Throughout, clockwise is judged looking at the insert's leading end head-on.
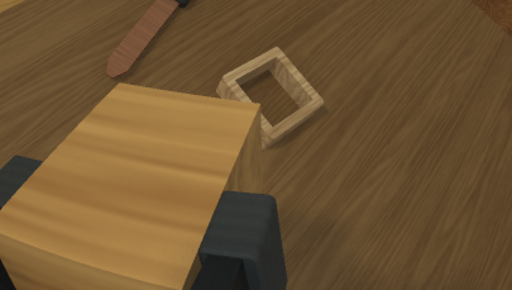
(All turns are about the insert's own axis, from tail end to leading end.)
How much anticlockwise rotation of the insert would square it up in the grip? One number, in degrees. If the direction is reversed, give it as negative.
-4

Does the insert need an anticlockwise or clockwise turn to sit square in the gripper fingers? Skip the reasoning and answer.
Clockwise
